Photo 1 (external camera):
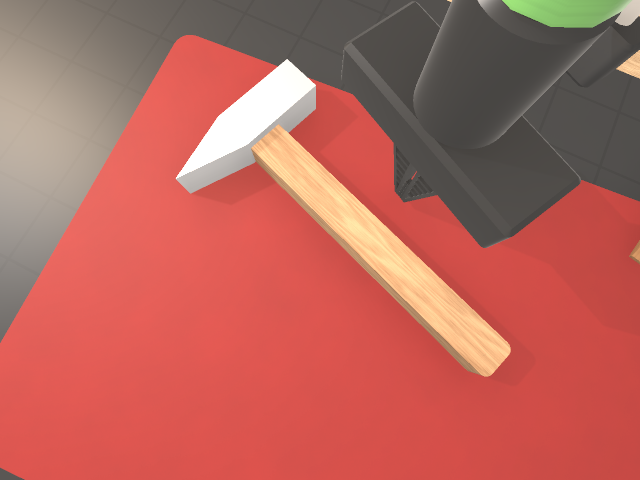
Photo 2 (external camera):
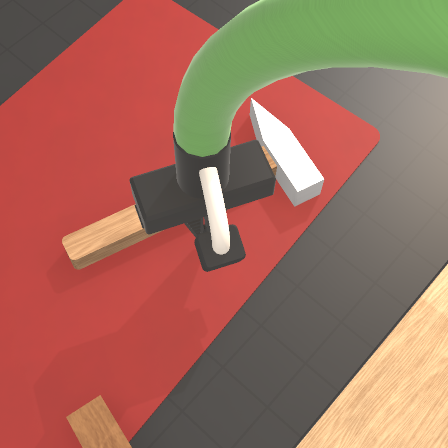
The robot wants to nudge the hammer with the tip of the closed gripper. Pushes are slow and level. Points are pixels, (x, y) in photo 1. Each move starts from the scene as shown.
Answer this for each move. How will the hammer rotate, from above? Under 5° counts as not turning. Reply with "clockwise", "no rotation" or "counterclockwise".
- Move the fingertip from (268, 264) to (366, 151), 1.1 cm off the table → counterclockwise
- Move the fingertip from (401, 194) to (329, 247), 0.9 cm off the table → clockwise
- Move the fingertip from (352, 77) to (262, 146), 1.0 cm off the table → no rotation
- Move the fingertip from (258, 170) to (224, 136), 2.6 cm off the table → clockwise
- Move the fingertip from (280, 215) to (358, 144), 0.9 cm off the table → counterclockwise
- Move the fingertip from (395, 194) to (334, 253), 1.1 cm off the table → clockwise
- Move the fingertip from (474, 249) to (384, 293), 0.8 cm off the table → clockwise
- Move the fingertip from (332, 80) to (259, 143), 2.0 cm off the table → no rotation
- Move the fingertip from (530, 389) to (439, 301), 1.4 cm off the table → no rotation
